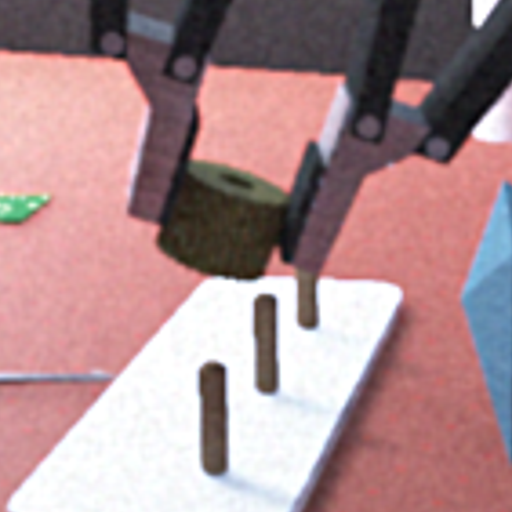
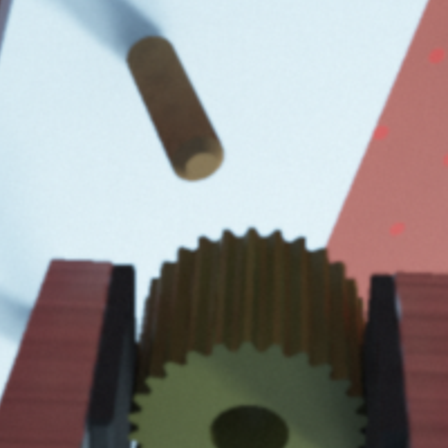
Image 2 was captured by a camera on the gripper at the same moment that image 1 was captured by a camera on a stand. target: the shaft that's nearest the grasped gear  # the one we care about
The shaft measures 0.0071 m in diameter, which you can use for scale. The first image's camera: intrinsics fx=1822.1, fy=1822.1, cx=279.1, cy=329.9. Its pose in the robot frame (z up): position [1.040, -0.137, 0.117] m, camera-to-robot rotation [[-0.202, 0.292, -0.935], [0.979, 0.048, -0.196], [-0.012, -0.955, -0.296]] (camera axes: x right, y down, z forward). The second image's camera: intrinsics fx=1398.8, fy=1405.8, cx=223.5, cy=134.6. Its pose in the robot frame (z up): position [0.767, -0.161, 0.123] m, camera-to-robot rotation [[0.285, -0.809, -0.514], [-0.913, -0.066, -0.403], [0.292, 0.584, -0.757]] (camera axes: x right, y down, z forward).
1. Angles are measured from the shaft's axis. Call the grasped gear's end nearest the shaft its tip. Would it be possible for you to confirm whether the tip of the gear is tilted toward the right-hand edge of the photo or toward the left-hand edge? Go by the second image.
It is tilted toward the right-hand edge.

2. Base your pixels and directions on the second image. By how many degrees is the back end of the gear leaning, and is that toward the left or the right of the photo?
17°, toward the left.

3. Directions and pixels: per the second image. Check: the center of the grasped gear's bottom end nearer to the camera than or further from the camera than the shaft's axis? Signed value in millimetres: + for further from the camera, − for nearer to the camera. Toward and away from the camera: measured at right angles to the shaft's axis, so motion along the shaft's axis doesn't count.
4.6

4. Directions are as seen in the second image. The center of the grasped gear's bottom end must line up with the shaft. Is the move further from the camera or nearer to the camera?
Nearer

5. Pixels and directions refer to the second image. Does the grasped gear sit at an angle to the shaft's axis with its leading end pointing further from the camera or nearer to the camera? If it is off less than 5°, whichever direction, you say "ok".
Further

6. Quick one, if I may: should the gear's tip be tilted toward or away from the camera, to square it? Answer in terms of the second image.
Toward
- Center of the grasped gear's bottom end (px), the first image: [209, 259]
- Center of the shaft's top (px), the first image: [212, 361]
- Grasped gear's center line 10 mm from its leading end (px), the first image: [223, 217]
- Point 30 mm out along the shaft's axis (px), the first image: [209, 227]
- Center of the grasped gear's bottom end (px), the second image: [253, 313]
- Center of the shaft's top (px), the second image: [201, 166]
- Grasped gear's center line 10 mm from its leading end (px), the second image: [251, 375]
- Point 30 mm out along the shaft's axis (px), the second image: [279, 334]
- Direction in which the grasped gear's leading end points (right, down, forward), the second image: [0.04, -0.56, 0.83]
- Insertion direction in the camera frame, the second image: [-0.29, -0.58, 0.76]
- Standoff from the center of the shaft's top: 21.5 mm
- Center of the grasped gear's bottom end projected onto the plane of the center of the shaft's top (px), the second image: [200, 197]
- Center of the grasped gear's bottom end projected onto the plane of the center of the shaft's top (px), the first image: [211, 354]

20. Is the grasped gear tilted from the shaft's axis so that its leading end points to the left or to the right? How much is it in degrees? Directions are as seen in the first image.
19° left

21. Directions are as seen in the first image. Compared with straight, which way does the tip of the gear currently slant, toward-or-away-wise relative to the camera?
Away from the camera

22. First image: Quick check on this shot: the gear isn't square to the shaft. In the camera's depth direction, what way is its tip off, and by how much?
Away from the camera, 3°
